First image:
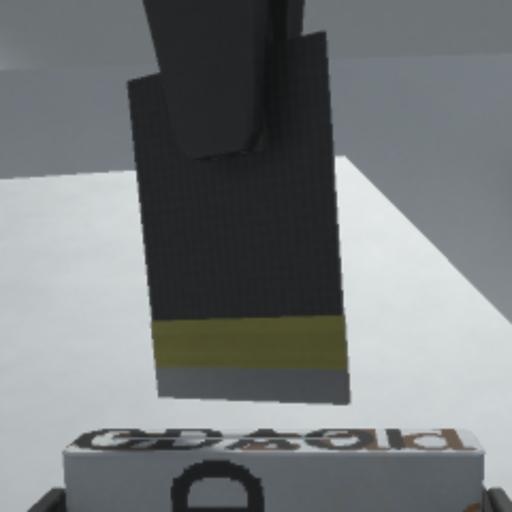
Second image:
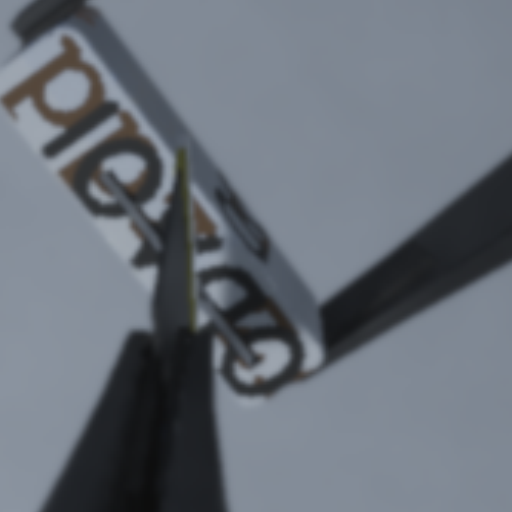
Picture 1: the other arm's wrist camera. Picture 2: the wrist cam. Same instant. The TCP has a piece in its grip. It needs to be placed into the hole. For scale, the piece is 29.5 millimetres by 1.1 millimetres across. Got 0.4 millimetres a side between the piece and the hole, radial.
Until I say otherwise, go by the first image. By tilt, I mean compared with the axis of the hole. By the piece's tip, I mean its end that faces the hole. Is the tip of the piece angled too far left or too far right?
Too far right
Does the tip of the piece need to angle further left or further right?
Further left
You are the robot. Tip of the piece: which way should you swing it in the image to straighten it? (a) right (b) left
b
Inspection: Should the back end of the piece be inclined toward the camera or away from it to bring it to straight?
The back end should be inclined 4° toward the camera.
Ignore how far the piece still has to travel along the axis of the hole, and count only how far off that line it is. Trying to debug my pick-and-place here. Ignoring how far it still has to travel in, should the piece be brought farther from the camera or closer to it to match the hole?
Farther
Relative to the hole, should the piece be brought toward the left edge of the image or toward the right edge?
It should be brought toward the left edge.
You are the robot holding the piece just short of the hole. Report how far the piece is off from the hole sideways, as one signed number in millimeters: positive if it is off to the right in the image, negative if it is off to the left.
+2.1 mm
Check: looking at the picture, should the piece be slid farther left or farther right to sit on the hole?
Farther left
